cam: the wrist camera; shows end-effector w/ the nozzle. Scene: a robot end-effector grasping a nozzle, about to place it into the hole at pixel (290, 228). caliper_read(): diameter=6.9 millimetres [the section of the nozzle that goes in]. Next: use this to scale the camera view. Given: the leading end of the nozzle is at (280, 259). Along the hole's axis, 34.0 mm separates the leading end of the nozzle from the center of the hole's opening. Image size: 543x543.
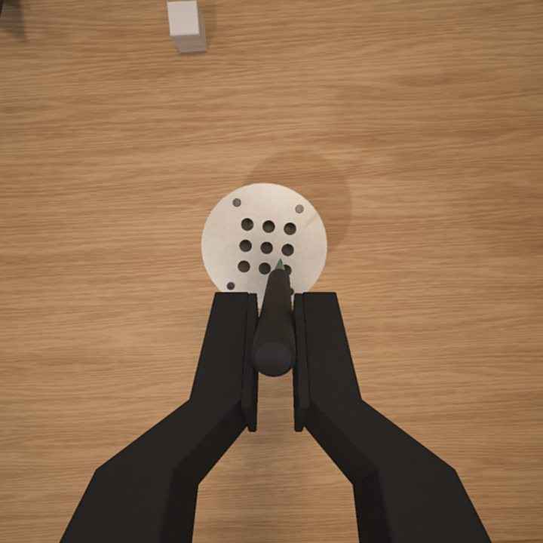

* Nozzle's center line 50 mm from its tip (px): (278, 279)
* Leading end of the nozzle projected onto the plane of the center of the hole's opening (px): (279, 251)

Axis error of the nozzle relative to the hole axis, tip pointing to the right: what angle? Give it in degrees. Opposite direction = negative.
1

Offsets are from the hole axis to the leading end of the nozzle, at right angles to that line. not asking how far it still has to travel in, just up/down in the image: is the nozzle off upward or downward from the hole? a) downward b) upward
a

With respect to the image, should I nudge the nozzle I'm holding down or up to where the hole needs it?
up

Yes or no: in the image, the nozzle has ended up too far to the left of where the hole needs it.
Yes

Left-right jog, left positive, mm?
-7 mm
